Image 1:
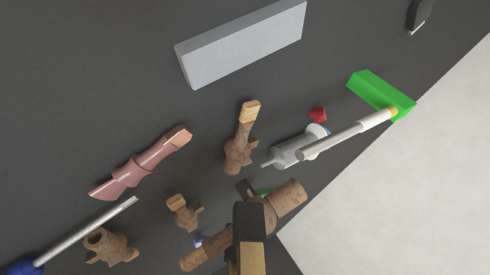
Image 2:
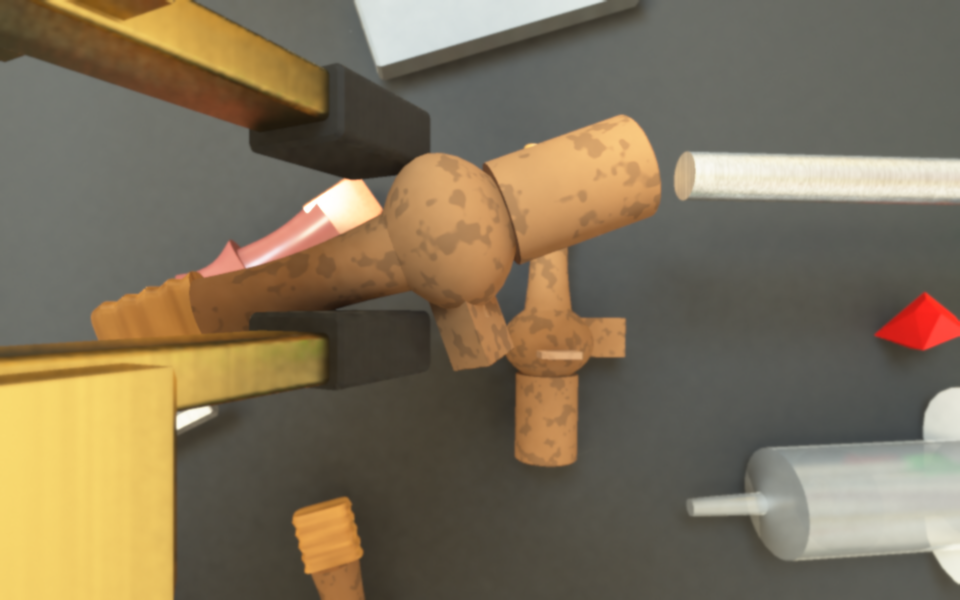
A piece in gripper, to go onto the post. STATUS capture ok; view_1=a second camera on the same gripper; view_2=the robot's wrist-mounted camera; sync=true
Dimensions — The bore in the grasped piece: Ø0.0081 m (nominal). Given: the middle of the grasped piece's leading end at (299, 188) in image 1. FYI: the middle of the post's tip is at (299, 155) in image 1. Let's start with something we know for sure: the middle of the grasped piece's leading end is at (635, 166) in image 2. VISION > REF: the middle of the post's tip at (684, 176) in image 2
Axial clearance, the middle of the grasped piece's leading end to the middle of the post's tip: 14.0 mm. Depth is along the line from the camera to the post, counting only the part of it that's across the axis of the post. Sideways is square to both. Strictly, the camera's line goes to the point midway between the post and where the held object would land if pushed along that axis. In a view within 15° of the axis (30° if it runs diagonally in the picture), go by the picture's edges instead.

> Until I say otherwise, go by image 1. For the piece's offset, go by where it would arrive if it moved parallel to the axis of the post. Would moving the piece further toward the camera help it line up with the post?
No

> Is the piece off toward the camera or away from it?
toward

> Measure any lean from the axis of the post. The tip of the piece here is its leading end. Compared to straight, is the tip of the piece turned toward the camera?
Yes

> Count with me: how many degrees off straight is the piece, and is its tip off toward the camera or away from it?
20 degrees, toward the camera.

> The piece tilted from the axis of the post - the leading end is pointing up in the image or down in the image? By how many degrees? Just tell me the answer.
Up, 5°

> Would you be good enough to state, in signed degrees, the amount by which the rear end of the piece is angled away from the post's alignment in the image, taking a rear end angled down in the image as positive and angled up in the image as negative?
+5°
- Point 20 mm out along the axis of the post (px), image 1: (274, 167)
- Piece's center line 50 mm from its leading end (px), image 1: (217, 243)
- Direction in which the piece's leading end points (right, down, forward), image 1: [0.85, -0.49, 0.21]
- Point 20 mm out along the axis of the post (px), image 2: (560, 173)
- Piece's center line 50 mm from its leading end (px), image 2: (259, 301)
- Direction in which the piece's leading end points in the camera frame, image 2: [0.94, -0.35, 0.07]
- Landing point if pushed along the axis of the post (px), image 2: (739, 168)
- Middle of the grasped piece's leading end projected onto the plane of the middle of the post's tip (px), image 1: (316, 178)
